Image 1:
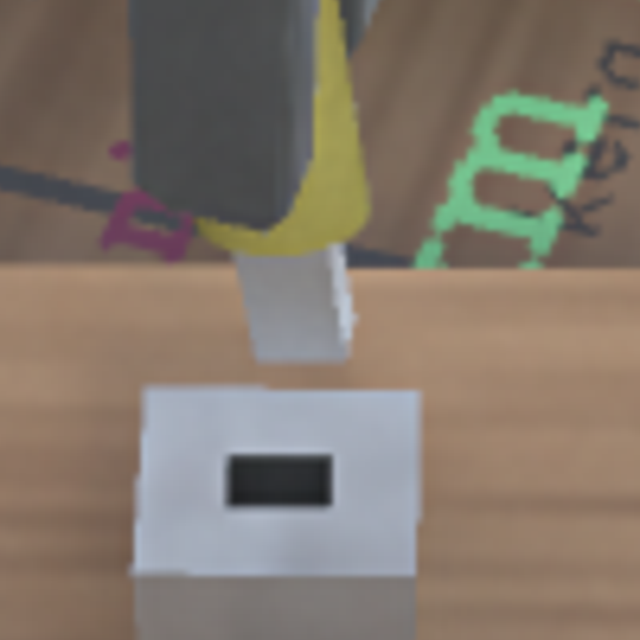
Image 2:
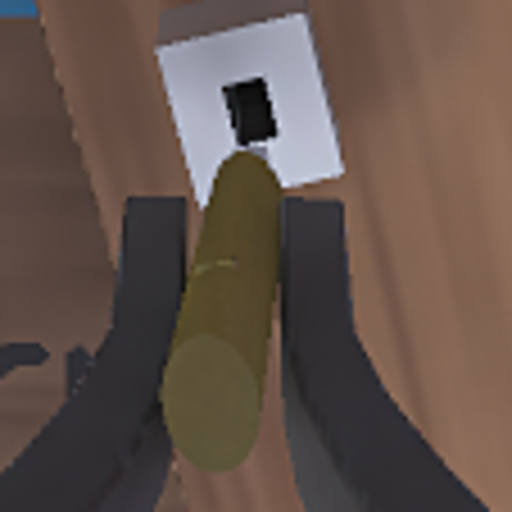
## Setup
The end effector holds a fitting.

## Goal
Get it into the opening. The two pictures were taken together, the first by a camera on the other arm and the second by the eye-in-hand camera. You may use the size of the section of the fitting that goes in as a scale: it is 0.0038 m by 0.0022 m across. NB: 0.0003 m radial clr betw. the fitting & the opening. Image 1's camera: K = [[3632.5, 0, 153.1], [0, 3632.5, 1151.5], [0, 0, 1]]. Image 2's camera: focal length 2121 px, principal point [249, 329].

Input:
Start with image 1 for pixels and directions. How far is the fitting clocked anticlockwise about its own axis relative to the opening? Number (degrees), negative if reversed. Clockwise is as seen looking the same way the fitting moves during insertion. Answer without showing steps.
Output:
-6

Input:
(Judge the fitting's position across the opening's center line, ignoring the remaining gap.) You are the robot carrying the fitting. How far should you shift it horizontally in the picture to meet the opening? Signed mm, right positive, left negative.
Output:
-1.2 mm

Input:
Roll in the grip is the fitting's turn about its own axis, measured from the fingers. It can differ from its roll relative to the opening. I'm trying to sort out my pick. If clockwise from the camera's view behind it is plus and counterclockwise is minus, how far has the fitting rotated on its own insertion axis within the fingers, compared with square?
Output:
-8°

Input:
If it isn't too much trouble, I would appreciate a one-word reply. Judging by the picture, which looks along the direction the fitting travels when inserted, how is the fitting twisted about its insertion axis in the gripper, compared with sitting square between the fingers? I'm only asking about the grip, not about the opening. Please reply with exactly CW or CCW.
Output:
CCW

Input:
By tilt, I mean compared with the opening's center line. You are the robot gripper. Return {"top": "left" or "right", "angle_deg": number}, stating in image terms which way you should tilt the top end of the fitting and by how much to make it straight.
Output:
{"top": "right", "angle_deg": 7}

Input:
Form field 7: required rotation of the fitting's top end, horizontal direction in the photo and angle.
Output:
Right, 7°
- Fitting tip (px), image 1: [305, 341]
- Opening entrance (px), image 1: [278, 480]
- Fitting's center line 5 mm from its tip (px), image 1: [289, 255]
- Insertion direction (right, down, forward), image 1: [0.04, 0.51, 0.86]
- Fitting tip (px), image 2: [254, 174]
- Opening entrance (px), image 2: [250, 112]
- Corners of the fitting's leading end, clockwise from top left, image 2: [233, 148], [267, 144], [274, 200], [241, 203]
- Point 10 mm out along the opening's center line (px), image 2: [250, 164]
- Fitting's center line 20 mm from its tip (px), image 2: [236, 266]
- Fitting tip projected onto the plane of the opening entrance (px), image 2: [254, 128]
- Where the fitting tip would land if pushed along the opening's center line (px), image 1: [306, 482]

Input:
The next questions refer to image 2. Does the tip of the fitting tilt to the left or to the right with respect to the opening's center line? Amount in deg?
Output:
3° right
